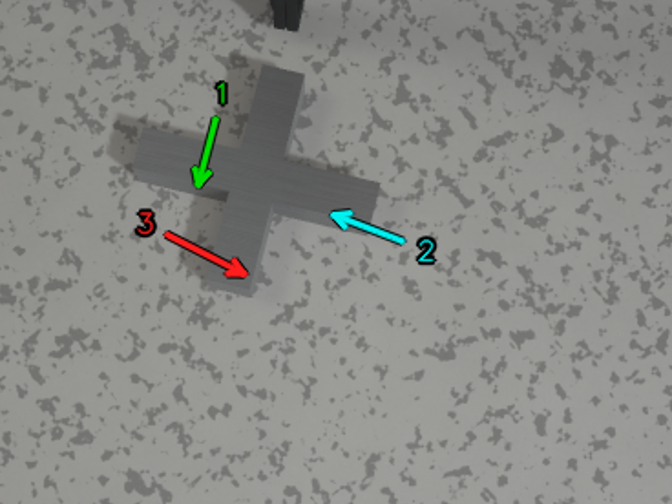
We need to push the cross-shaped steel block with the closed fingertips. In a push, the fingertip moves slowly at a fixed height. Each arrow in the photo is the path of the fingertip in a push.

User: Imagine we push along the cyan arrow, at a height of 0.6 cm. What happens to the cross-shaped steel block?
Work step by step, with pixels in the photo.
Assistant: The push goes from (402, 241) to (333, 214).
In the photo, it goes mostly left.
The center of mass is at (257, 182).
The push's line passes through the center of mass.
Pushing left, through the center of mass, slides it with almost no turn.
Answer: It slides along with almost no turn.
